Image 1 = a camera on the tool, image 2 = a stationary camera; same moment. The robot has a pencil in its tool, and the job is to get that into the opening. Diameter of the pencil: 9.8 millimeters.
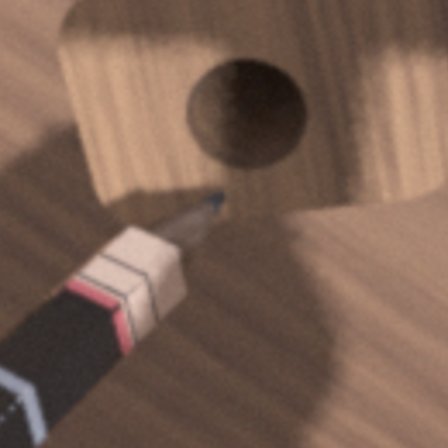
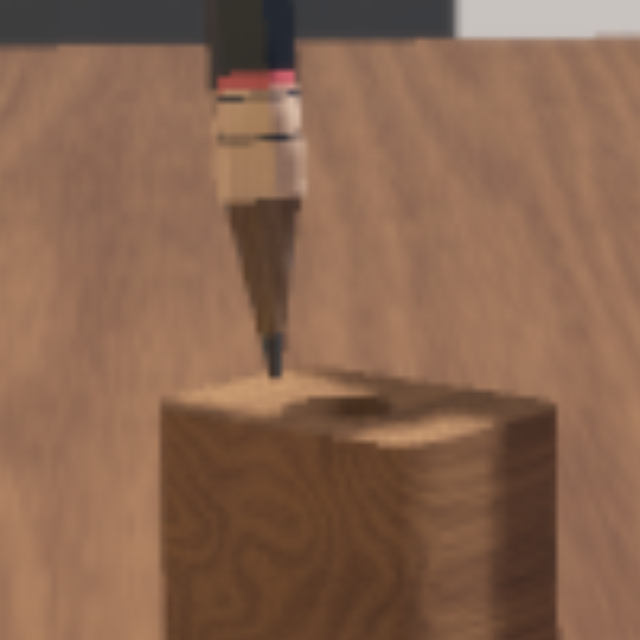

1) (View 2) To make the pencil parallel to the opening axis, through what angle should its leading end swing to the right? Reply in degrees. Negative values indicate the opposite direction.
-3.4

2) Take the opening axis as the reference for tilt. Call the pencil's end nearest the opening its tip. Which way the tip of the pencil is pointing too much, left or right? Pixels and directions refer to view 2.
It points too much to the right.

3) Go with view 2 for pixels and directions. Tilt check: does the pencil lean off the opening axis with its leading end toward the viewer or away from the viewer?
Toward

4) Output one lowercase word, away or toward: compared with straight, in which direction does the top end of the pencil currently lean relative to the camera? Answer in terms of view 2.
away

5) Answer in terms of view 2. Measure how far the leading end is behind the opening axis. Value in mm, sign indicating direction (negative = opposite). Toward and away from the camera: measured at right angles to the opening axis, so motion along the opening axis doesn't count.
-4

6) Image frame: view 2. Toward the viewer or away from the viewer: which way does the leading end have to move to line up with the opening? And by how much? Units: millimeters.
4 mm away

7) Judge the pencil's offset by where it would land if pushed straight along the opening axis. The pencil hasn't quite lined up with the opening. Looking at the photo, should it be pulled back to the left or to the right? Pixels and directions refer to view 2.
It should be pulled back to the right.

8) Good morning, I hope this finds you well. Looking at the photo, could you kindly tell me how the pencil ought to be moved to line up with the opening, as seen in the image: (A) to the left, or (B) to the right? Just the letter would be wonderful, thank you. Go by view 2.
B

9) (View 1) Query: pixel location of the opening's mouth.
(245, 115)

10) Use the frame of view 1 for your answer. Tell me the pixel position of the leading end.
(221, 195)

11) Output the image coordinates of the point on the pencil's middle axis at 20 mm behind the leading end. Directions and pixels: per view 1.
(140, 273)

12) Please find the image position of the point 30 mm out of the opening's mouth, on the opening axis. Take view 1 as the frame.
(161, 242)

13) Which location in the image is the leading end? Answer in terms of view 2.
(275, 379)

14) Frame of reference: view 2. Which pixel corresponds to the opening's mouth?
(339, 407)

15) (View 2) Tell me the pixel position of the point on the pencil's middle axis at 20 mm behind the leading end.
(261, 194)

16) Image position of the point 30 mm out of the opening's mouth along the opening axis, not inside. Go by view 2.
(336, 135)

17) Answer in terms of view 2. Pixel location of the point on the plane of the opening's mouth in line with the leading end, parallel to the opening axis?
(275, 415)

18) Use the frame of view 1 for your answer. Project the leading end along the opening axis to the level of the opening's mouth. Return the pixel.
(231, 179)
